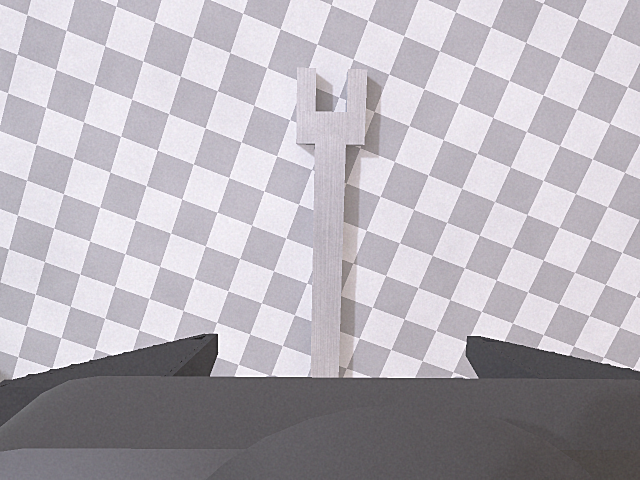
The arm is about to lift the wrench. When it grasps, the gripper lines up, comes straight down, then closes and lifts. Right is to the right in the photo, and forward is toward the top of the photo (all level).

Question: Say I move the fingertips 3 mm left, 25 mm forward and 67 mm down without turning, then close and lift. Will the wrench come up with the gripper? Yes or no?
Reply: Yes
